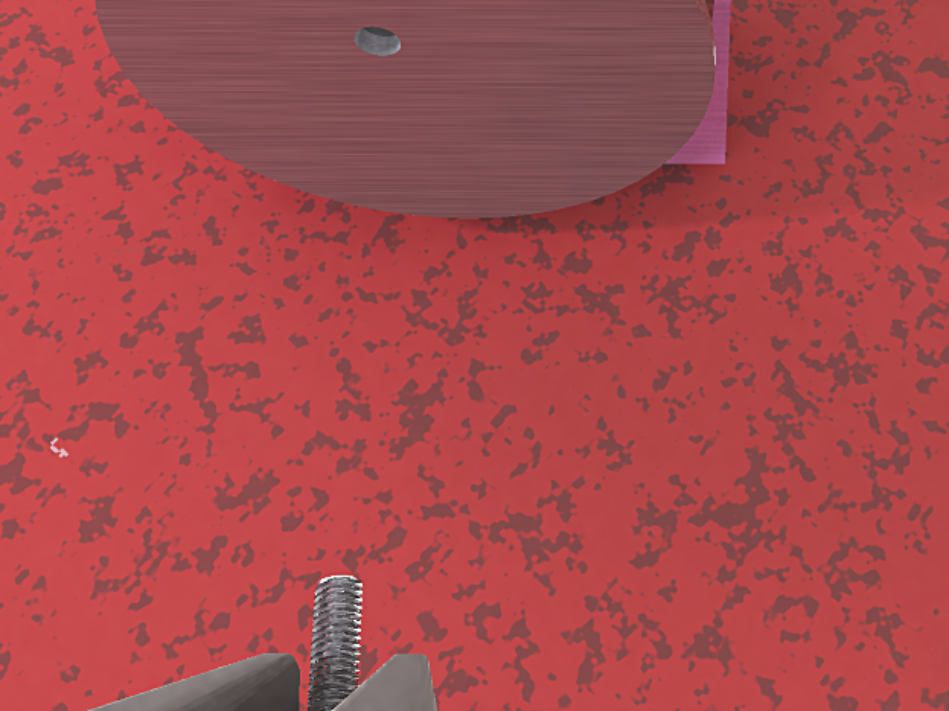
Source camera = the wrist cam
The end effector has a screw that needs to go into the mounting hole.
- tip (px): [339, 584]
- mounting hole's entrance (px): [377, 41]
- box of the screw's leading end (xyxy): [315, 574, 362, 593]
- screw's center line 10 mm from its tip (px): [333, 680]
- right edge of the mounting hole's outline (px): [400, 45]
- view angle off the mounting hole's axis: 53.2 deg
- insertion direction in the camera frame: [0.00, -0.85, 0.53]
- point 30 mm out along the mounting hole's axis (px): [341, 228]
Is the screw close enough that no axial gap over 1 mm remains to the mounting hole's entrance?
no
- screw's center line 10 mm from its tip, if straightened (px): [323, 685]
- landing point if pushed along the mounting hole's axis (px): [427, 39]
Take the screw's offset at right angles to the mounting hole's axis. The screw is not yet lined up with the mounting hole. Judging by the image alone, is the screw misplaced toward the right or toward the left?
Toward the right
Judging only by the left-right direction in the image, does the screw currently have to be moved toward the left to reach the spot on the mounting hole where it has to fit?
Yes
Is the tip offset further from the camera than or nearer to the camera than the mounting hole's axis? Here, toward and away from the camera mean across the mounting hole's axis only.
nearer
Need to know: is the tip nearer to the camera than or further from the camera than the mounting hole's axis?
nearer
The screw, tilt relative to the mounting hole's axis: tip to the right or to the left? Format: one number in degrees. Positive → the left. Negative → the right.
5.3
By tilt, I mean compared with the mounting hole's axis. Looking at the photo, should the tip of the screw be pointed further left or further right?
It should be pointed further right.
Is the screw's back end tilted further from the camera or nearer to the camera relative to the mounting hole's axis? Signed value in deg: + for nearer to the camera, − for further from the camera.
11.7
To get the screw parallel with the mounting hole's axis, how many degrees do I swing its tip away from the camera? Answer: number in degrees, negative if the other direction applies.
-11.7
